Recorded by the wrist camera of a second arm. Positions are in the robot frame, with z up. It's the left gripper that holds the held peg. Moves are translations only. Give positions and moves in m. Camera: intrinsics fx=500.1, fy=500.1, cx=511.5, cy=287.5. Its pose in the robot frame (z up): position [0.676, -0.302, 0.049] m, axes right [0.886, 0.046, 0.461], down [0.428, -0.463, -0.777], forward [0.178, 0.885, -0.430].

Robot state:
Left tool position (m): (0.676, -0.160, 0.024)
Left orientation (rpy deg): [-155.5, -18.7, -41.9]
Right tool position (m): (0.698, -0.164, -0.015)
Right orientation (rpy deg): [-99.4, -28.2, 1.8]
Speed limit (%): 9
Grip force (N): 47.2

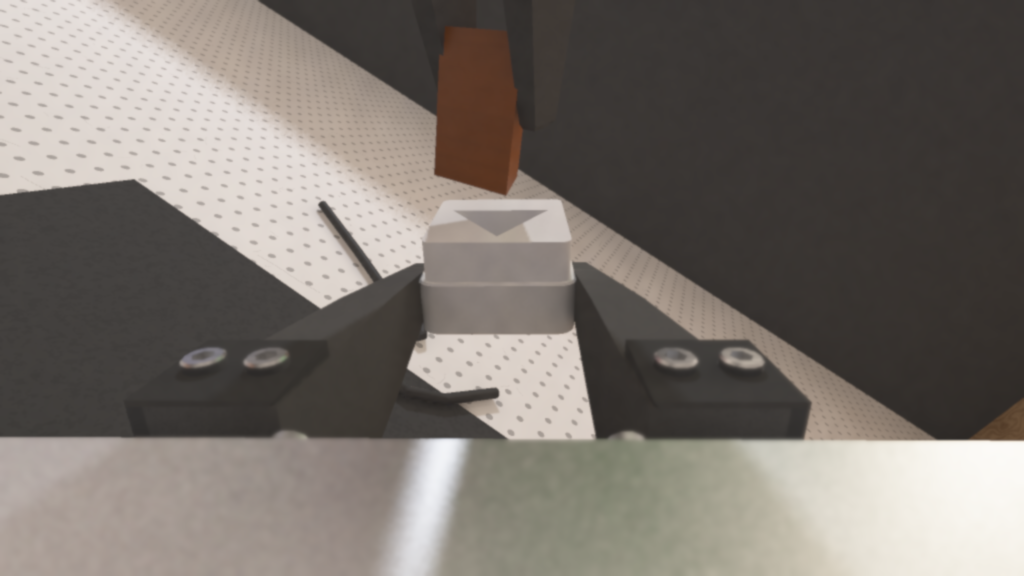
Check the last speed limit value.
9%
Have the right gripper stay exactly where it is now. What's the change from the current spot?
(0.000, 0.000, 0.000)
